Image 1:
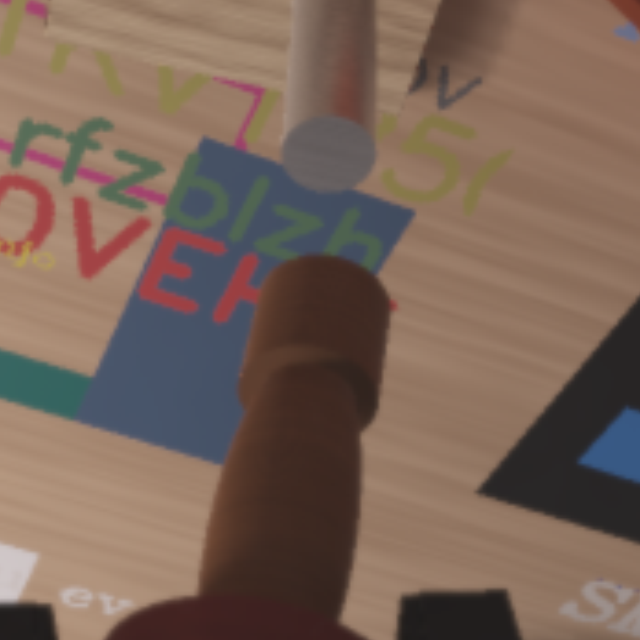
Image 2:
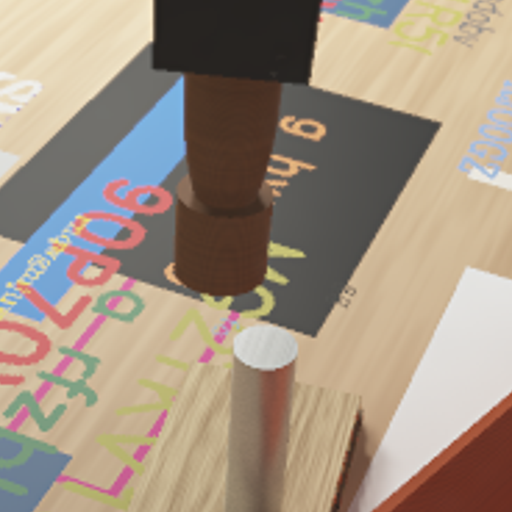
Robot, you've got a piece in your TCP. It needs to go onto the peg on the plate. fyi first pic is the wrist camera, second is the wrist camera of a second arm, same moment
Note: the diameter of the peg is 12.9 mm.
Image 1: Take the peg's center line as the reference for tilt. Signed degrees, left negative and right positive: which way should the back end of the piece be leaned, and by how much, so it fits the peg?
+5°
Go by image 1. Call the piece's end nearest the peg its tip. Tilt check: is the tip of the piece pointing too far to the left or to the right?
right
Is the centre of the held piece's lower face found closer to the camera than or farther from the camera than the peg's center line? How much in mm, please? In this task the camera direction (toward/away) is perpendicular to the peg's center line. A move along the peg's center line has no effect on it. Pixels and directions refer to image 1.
Farther, 9.7 mm
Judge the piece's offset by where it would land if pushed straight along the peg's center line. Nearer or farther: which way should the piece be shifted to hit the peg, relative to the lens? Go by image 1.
Nearer
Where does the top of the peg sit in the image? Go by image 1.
[328, 154]
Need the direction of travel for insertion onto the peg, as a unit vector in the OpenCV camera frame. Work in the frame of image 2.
[-0.10, 0.76, 0.65]
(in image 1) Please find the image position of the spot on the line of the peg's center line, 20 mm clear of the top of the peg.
[324, 251]
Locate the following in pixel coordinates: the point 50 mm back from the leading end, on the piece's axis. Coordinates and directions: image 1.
[267, 609]
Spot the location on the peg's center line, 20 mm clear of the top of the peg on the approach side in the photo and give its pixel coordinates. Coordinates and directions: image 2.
[271, 270]
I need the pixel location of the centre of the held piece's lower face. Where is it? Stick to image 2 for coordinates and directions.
[219, 270]
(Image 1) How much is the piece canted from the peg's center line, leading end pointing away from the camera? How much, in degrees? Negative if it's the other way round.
1
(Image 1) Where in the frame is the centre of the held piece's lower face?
[324, 304]
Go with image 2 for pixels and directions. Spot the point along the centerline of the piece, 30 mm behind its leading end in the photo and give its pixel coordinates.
[229, 131]
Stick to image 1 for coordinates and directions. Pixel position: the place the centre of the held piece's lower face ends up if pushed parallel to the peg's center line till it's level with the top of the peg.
[328, 210]
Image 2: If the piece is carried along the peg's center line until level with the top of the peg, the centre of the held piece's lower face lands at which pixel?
[216, 345]
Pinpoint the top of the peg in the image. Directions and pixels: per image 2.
[265, 346]
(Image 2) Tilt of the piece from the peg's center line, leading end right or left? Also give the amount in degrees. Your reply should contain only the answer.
Left, 1 degree
